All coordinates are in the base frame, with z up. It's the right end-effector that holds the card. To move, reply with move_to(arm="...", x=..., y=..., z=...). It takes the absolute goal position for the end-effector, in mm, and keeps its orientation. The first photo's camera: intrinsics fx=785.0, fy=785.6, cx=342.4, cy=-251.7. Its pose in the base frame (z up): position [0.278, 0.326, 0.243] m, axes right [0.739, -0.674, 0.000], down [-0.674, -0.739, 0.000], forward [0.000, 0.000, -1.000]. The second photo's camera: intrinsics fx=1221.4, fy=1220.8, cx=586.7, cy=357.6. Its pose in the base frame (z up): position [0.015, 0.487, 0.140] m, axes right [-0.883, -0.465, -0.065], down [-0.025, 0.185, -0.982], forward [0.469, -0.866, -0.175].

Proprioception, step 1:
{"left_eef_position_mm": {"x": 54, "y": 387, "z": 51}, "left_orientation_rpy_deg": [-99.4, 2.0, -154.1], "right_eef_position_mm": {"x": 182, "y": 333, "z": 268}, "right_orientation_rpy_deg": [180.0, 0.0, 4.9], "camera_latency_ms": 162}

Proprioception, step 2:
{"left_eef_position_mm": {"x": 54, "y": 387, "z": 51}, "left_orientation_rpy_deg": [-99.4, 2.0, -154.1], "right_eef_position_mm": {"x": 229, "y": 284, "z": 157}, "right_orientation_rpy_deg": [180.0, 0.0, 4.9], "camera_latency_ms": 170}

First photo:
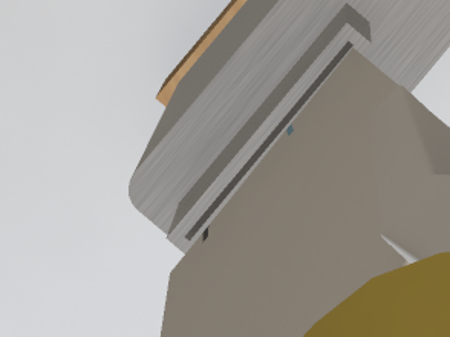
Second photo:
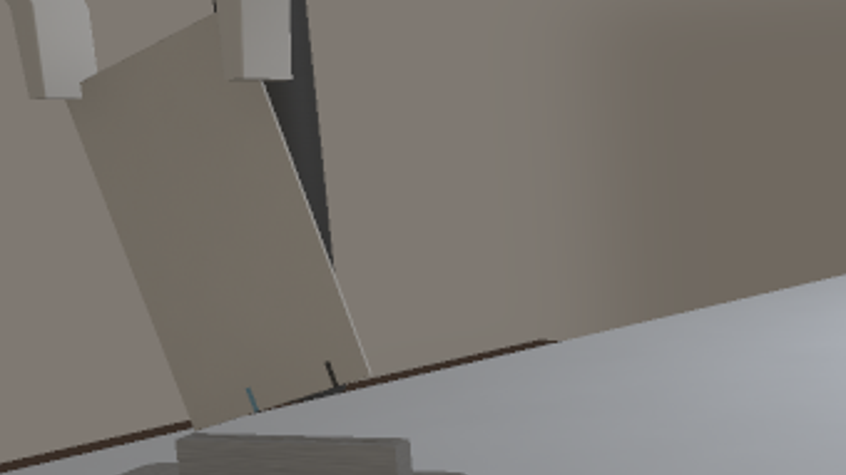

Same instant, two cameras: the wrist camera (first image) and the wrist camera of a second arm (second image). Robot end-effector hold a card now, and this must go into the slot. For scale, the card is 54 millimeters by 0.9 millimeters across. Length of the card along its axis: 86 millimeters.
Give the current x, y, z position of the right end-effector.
{"x": 229, "y": 284, "z": 157}
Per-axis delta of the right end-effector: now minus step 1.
{"x": 47, "y": -49, "z": -111}
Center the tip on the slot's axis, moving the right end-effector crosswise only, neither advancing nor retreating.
move_to(arm="right", x=228, y=284, z=157)
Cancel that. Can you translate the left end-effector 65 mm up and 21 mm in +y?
move_to(arm="left", x=54, y=408, z=116)
